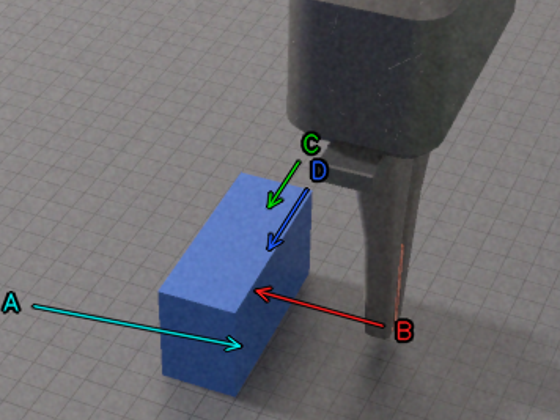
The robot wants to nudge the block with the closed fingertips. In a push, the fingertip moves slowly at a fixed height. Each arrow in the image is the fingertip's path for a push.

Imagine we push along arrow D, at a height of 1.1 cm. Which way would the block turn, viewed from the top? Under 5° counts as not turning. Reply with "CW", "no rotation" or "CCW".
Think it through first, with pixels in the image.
The push goes from (306, 189) to (269, 248).
In the image, it goes mostly down.
The center of mass is at (238, 281). Projected to the push's height, it's at (238, 297).
The push's line passes through the center of mass.
Pushing down, through the center of mass, slides it with almost no turn.
Answer: no rotation
